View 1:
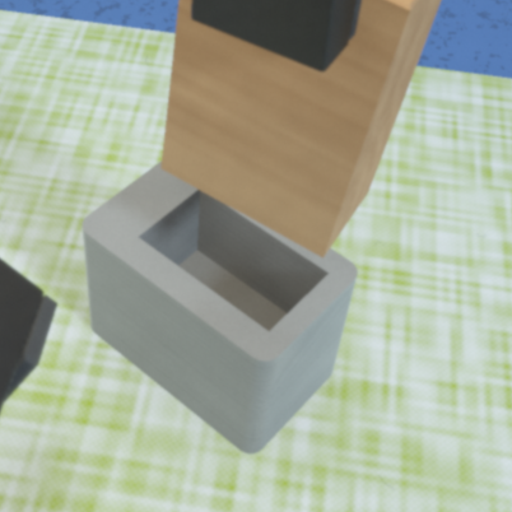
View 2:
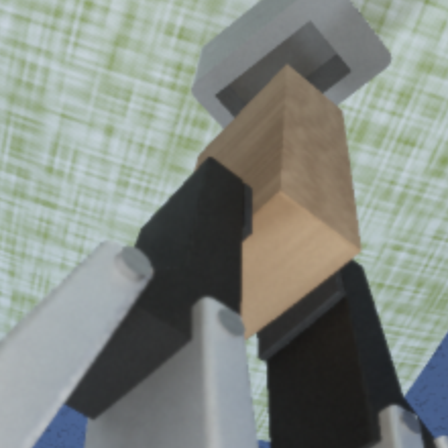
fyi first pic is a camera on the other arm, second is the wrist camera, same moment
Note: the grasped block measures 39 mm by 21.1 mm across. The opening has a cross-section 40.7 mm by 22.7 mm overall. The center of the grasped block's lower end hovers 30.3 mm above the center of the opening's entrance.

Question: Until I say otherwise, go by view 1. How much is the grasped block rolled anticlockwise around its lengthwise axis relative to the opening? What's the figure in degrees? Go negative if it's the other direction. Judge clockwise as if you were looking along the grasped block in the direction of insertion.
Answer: 10
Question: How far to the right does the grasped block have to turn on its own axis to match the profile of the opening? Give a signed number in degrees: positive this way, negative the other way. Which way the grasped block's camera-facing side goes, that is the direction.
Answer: -10
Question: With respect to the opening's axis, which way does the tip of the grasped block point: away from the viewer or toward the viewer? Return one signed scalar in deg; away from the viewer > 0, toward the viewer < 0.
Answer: 3
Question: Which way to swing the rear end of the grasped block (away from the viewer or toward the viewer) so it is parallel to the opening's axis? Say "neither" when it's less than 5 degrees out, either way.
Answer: neither
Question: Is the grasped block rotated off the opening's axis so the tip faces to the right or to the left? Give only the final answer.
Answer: left
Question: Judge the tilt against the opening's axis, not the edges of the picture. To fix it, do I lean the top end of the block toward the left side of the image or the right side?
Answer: Left side
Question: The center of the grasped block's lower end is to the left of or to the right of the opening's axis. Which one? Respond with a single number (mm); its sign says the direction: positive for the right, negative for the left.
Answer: 5.4
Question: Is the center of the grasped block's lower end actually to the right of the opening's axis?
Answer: yes
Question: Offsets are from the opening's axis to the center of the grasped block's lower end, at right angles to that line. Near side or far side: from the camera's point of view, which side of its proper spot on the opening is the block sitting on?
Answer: Near side
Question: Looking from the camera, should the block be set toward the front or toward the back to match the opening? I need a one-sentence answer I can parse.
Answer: It should be set toward the back.
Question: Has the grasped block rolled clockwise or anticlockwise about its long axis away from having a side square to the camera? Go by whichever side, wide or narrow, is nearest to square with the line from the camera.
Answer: clockwise
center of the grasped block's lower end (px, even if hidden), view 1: (264, 182)
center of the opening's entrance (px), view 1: (232, 254)
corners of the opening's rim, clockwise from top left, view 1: (138, 236), (200, 187), (329, 273), (269, 331)
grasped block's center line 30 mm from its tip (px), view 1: (289, 79)
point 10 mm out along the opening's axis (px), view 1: (235, 227)
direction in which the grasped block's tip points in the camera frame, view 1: [-0.10, 0.63, 0.77]
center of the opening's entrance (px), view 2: (283, 83)
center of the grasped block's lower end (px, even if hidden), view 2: (268, 132)
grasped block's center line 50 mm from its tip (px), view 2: (258, 238)
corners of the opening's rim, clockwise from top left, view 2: (214, 95), (310, 20), (352, 71), (257, 143)
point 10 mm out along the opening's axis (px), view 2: (284, 94)
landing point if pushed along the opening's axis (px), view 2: (266, 95)
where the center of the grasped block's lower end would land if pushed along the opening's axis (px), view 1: (253, 271)
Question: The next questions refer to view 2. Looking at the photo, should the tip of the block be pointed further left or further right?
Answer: It should be pointed further left.
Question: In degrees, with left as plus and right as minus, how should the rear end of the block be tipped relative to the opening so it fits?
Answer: -5°
